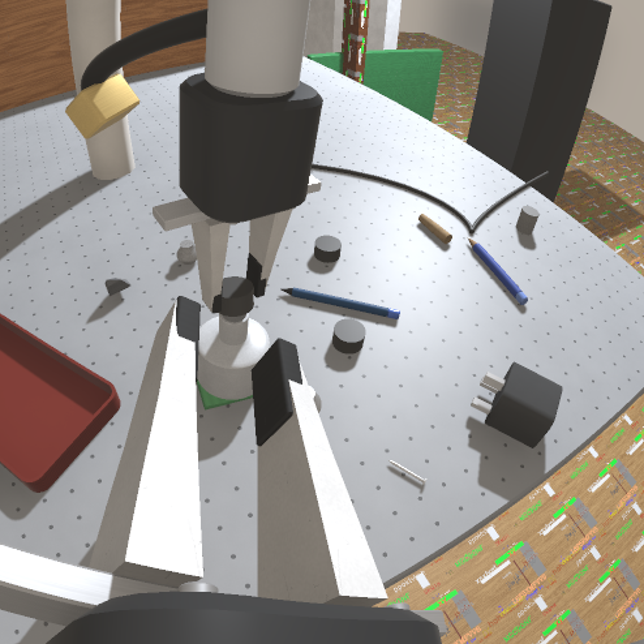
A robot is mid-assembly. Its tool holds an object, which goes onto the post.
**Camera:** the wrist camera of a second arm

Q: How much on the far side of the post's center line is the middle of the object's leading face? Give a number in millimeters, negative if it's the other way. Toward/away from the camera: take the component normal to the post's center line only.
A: -1.6

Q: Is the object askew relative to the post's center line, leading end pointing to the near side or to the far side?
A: near side

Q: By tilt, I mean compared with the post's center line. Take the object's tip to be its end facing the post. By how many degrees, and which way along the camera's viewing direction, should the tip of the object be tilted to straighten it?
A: 8° away from the camera

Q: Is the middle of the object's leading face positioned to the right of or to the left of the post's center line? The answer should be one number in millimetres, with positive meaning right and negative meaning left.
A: -0.1
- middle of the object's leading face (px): (234, 305)
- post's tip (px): (234, 313)
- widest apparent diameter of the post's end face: 30 px
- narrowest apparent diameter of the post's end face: 21 px
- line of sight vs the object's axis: 55 degrees
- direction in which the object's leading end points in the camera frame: [0.04, 0.78, 0.62]
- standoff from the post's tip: 8.6 mm
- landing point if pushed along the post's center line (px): (233, 315)
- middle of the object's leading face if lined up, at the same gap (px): (234, 303)
